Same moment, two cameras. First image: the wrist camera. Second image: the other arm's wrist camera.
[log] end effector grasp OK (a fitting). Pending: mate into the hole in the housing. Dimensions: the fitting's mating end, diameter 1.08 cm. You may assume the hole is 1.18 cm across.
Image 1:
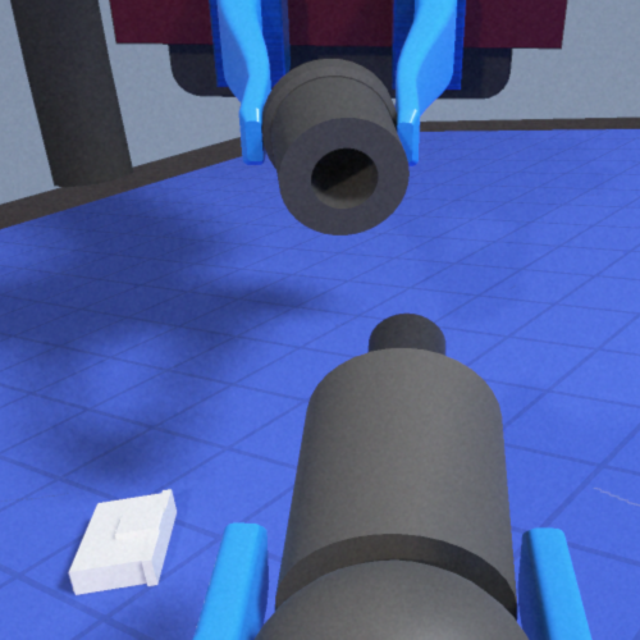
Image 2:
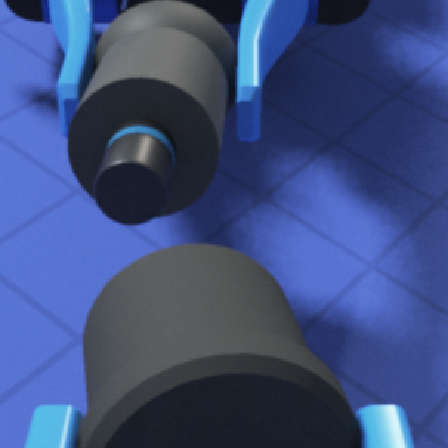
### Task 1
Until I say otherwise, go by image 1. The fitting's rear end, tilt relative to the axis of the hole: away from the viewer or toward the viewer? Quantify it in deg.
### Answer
3° toward
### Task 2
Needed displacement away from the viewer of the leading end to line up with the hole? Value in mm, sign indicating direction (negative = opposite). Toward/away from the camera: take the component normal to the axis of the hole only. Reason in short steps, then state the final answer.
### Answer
Image 1: leading end at [407, 342], hole at [344, 179]
Image 2: leading end at [129, 194], hole at [188, 338]
Let g be the gap along the axis, d the offset away from image 1's camera, and s the offset to the right in image 1
s ≈ 2.1 mm
In image 1 it looks 24.0 mm out along the axis: 0.48 g + 0.88 d - 0.01 s = 24.0
In image 2 it looks 22.1 mm out along the axis: 0.55 g - 0.75 d + 0.36 s = 22.1
Solving: g = 43.6 mm, d = 3.5 mm
Answer: -3.5
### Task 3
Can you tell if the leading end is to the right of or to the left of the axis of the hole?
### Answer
Right
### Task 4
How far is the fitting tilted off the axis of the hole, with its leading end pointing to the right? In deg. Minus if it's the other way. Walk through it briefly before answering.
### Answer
Leading end at [407, 342]
30 mm back along its center line: [400, 505]
If it were straight, that would be at [456, 502]
The difference has a component of 54.5 px to the left
At about 8.81 px/mm, that's 54.5 / 8.81 = 6.2 mm
Its rear end leans asin(6.2 / 30) = 12° that way, so its leading end points to the right
Answer: 12
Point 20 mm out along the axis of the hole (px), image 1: [361, 238]
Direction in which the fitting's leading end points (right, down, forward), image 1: [0.03, -0.59, 0.81]
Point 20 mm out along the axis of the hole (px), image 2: [167, 251]
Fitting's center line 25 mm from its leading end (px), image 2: [148, 130]
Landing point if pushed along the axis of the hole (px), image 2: [163, 363]
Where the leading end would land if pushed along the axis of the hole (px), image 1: [361, 192]
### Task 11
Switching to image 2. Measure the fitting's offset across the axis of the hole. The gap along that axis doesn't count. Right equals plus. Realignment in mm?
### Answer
3.3 mm
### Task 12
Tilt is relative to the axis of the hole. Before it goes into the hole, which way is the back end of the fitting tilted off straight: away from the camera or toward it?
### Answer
The back end is tilted 2° away from the camera.
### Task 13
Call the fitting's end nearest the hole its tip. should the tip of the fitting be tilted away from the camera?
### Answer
yes
